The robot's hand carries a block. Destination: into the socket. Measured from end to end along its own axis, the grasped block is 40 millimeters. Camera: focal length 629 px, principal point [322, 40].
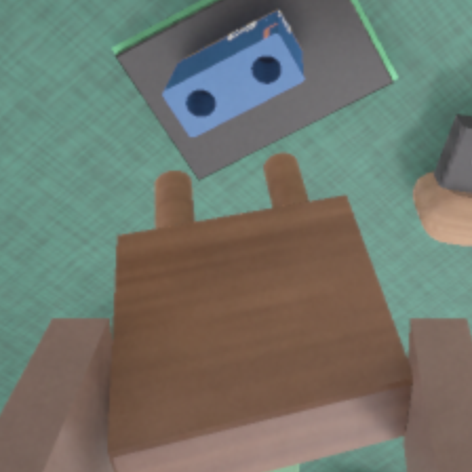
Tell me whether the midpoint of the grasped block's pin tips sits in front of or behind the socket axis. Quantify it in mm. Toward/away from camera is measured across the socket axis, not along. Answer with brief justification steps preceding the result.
Leading end at [227, 172], socket at [233, 86]
Gap along the axis ≈ 41.1 mm
Pushed straight in, it lands at [244, 76]
Its miss has a component of 12.6 px toward the viewer
Scale that way ≈ 4.37 px/mm
Offset = 12.6 / 4.37 = 2.9 mm
Answer: in front, 2.9 mm

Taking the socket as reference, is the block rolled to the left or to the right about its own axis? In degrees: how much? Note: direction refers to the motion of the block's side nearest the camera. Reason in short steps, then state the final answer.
Across its leading end, its midline runs from [155, 184] to [296, 160]
Matched to the socket, that would run from [166, 204] to [288, 139]
So it's rolled about 26° to the right
Answer: right, 26°

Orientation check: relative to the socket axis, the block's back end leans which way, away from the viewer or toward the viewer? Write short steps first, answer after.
Leading end at [227, 172]
30 mm back along its center line: [257, 356]
If it were straight, that would be at [201, 314]
The difference has a component of 44.8 px away from the viewer
At about 7.56 px/mm, that's 44.8 / 7.56 = 5.9 mm
Its back end leans asin(5.9 / 30) = 11° that way, so its leading end points toward the viewer
Answer: away

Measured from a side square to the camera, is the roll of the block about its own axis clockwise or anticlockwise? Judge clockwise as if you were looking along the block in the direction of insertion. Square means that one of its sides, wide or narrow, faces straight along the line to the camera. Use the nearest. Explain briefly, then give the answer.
Across its leading end, its midline runs from [155, 184] to [296, 160]
Square to the camera, that would run from [155, 186] to [296, 158]
So it's rolled about 2° clockwise
Answer: clockwise

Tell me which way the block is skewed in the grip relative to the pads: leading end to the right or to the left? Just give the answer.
left
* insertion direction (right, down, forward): [-0.05, -0.30, 0.95]
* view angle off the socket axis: 22°
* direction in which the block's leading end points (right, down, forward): [-0.24, -0.51, 0.82]
